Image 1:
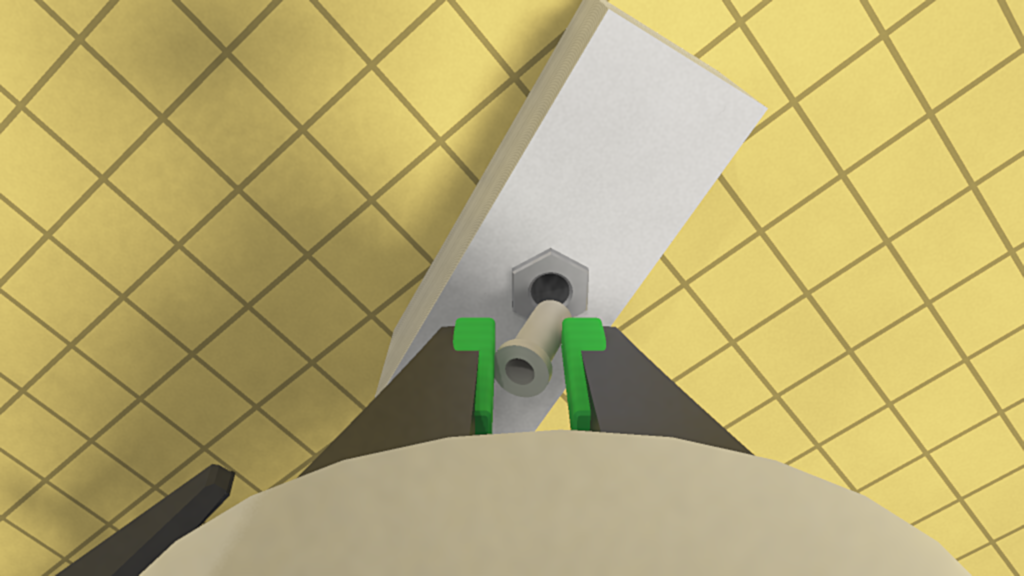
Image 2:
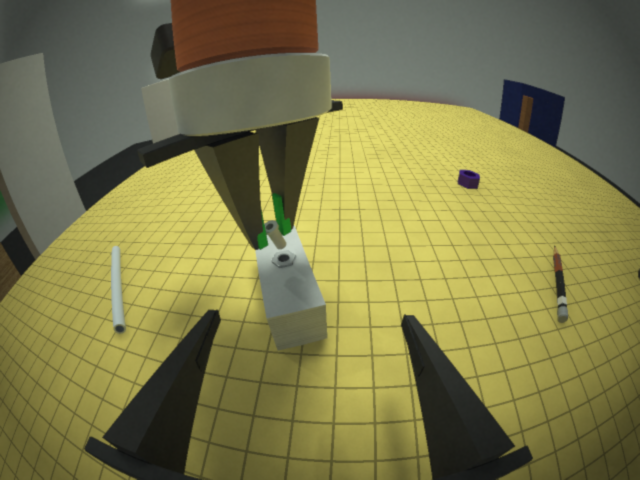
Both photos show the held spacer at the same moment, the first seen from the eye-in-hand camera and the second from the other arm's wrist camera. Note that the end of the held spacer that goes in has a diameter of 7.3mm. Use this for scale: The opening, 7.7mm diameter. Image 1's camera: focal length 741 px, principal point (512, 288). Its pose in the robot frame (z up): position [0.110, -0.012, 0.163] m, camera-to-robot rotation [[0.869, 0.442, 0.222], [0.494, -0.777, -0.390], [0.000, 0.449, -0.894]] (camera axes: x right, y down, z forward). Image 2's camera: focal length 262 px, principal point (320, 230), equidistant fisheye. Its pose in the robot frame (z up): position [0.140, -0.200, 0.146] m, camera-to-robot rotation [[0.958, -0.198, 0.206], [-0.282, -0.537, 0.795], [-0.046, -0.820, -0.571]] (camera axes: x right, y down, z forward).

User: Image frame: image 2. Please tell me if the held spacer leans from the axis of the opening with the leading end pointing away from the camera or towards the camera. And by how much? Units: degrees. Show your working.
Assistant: Leading end at (281, 244)
10 mm back along its center line: (275, 235)
If it were straight, that would be at (279, 232)
The difference has a component of 1.8 px towards the camera
At about 0.92 px/mm, that's 1.8 / 0.92 = 2.0 mm
Its back end leans asin(2.0 / 10) = 12° that way, so its leading end points away from the camera
=> 12° away
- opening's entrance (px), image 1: (550, 292)
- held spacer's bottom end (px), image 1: (552, 318)
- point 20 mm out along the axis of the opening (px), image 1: (555, 345)
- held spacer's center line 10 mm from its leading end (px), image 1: (536, 345)
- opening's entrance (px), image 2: (283, 257)
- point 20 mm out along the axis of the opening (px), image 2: (279, 232)
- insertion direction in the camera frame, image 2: [0.05, 0.82, 0.57]
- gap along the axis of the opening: 10.6 mm
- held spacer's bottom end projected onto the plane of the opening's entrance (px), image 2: (283, 257)
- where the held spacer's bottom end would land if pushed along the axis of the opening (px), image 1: (550, 291)
